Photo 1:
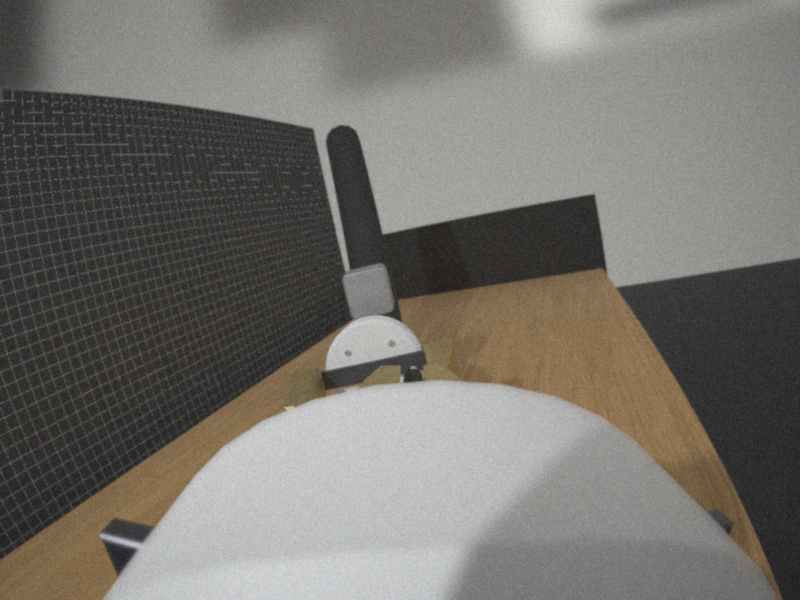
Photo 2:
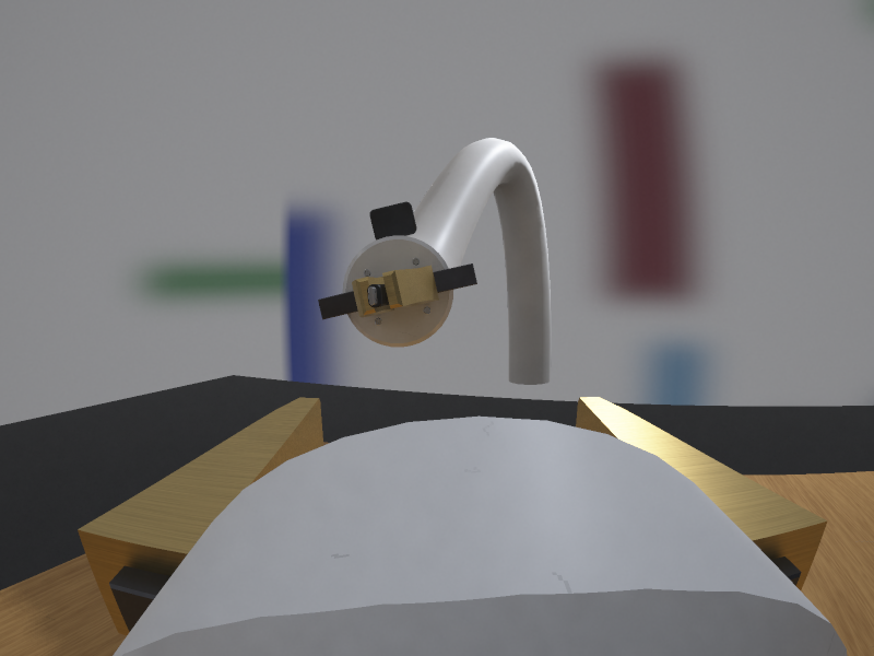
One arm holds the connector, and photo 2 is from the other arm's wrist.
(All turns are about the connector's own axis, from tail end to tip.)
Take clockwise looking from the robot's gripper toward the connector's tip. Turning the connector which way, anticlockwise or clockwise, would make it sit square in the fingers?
clockwise
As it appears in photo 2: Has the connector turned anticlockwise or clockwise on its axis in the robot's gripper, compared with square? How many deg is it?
clockwise, 8 deg
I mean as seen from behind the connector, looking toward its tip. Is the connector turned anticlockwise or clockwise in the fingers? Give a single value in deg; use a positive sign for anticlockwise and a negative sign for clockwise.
8
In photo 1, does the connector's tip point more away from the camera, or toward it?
away
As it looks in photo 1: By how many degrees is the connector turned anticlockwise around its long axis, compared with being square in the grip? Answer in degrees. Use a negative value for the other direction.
8
